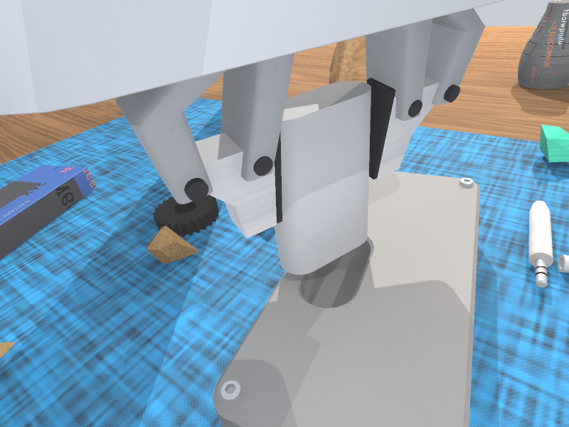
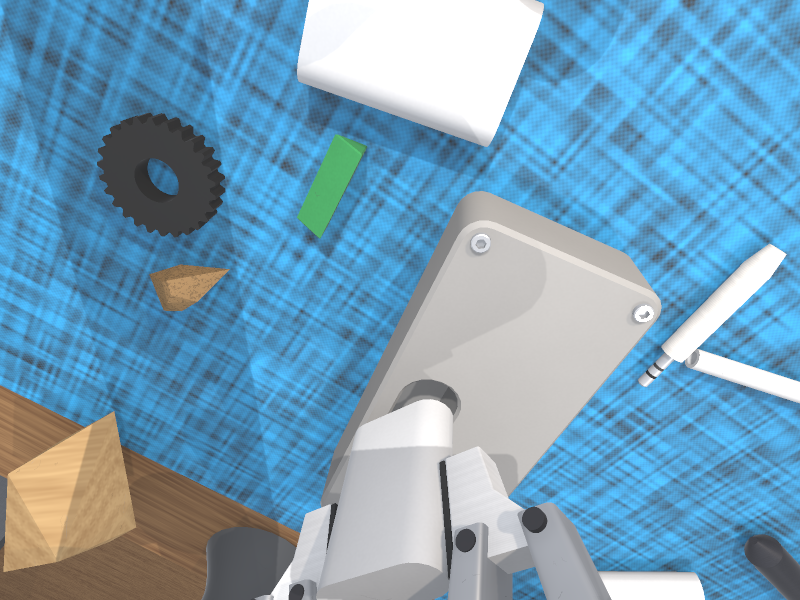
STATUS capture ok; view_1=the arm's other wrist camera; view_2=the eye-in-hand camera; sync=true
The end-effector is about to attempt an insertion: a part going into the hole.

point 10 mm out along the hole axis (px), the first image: (336, 240)
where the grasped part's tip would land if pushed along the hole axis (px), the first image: (325, 258)
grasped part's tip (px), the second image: (402, 428)
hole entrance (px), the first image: (337, 264)

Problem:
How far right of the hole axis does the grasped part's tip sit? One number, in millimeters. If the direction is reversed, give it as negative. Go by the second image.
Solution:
-3.9
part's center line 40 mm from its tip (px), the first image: (316, 133)
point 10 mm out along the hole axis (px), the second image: (413, 449)
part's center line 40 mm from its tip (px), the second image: (385, 552)
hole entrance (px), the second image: (416, 425)
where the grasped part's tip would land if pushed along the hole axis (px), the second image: (404, 416)
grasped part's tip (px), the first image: (324, 246)

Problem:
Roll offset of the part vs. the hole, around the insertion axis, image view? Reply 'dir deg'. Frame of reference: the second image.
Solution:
cw 33
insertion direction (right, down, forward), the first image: [0.11, 0.81, 0.58]
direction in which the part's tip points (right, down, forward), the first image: [0.12, 0.80, 0.59]
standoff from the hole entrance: 4.9 mm

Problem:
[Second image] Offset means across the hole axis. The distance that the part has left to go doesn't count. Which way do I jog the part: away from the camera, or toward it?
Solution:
away

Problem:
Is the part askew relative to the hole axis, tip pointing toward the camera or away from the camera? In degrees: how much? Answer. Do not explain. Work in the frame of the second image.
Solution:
toward, 1 deg

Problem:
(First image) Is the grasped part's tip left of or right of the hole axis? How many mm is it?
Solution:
left, 3.9 mm

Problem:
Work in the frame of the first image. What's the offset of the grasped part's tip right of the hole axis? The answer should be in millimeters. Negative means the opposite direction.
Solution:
-3.9
